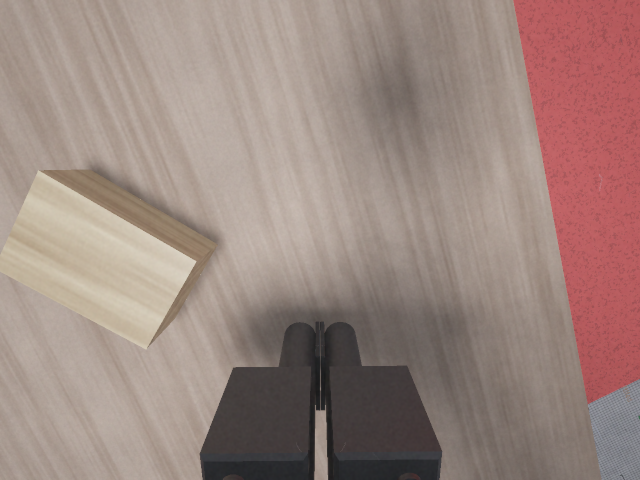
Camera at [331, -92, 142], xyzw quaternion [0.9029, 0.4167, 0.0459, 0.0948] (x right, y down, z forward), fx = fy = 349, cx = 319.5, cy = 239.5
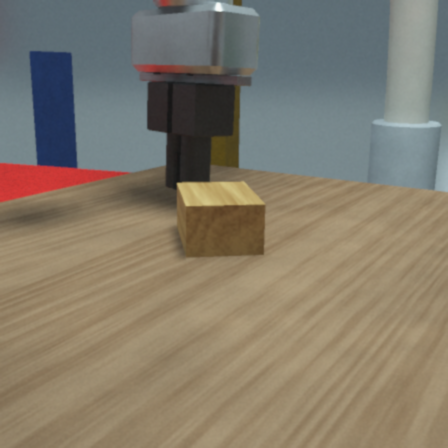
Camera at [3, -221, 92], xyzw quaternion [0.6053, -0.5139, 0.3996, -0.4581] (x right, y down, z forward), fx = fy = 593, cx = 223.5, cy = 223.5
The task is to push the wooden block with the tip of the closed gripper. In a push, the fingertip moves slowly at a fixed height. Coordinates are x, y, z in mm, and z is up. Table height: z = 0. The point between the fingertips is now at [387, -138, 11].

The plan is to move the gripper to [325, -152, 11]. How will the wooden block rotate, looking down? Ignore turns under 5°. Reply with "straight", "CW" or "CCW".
CCW

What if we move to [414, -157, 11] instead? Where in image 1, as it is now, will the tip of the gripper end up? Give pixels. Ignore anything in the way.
[329, 416]

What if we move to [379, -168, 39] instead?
[239, 423]

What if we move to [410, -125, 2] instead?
[377, 354]
